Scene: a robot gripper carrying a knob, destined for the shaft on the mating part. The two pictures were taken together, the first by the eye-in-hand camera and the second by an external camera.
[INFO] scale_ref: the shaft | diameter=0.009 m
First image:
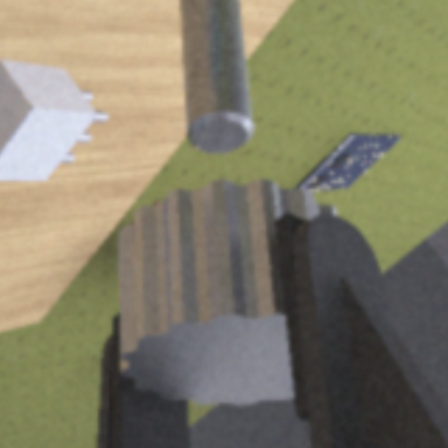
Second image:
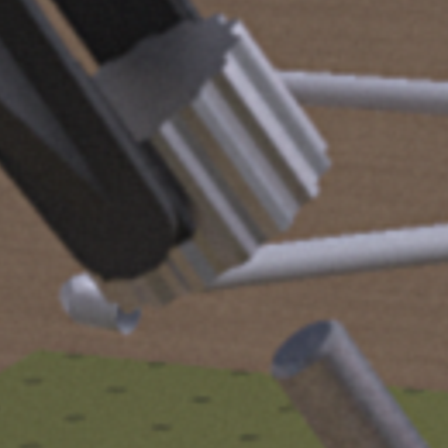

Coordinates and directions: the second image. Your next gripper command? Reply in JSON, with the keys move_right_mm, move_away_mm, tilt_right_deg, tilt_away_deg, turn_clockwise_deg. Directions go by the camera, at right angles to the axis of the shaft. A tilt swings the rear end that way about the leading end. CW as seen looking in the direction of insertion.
{"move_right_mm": 0.0, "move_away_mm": 0.0, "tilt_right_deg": 0, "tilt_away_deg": 0, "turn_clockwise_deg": 0}
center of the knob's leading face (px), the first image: (228, 241)
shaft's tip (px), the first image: (219, 137)
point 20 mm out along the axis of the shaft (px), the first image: (230, 267)
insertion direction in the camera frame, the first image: [0.02, -0.88, 0.48]
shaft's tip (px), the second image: (302, 343)
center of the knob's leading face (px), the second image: (216, 224)
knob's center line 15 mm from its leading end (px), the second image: (136, 112)
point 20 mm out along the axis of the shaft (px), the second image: (197, 197)
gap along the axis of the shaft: 16.3 mm
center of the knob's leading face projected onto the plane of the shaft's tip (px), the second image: (302, 343)
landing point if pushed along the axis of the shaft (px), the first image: (219, 137)
